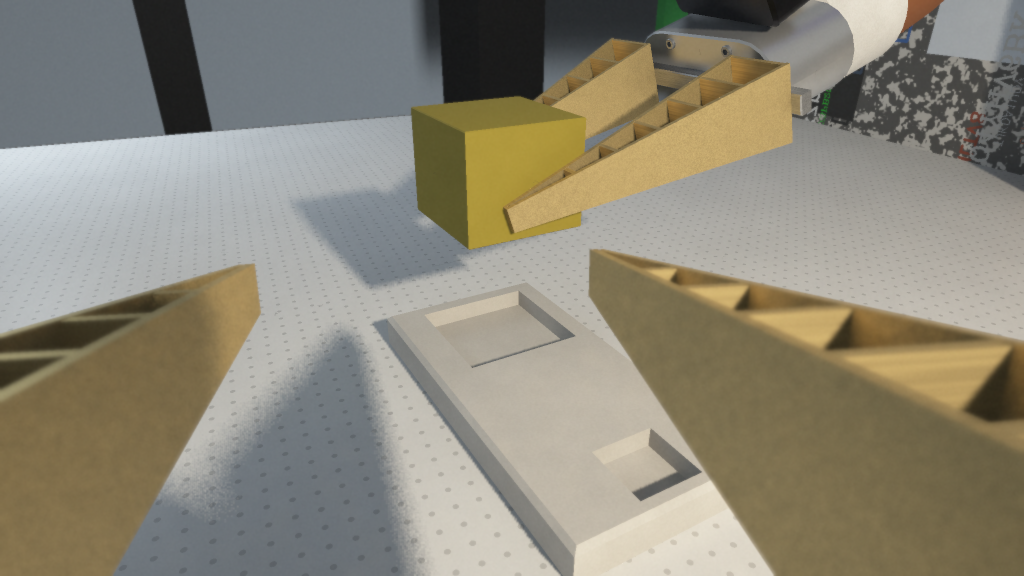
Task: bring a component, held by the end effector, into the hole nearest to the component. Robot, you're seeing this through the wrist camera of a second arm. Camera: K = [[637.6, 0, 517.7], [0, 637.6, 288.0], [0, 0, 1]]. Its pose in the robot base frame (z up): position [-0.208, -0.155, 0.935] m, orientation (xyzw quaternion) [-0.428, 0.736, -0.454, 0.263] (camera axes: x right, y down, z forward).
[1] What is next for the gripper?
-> It's lined up and straight, so push it straight in.

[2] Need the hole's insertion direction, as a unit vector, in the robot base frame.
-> [0.00, 0.00, -1.00]

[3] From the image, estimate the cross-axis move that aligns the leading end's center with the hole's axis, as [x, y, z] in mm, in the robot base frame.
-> [-0.1, 0.2, 0.0]

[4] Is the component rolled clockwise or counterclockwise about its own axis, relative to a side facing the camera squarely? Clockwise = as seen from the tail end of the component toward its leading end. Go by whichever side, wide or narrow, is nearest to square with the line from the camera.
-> Counterclockwise

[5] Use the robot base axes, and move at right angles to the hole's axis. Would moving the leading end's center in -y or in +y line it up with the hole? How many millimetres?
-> 0 mm
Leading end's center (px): [496, 218]
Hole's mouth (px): [497, 325]
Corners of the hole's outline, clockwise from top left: [424, 314], [518, 290], [576, 336], [472, 368]
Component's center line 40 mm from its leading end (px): [495, 118]
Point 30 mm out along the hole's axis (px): [497, 263]
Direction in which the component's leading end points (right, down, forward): [0.00, 0.89, 0.45]
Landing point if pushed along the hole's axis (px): [498, 324]
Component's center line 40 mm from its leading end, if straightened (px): [495, 118]
